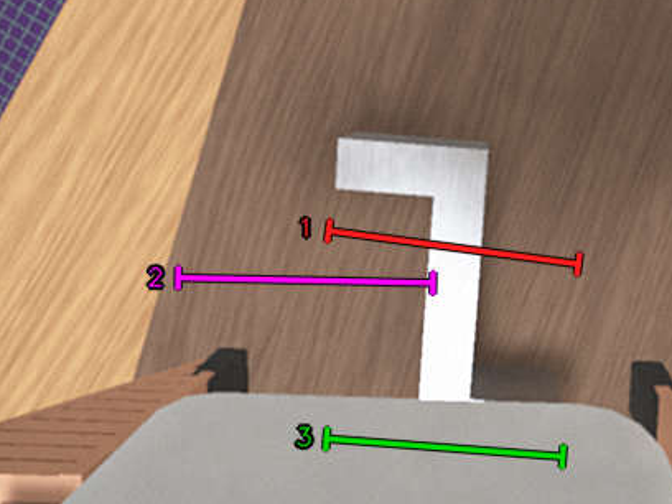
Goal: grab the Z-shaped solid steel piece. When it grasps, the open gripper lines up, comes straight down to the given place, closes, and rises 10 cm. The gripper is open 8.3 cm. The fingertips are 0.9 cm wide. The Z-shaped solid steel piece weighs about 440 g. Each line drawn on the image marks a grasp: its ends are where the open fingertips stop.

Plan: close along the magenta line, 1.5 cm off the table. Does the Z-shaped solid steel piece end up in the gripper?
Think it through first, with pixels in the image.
Open fingertips: [178, 277] and [432, 283]
Way in: a finger hits the Z-shaped solid steel piece at [432, 275].
Answer: No
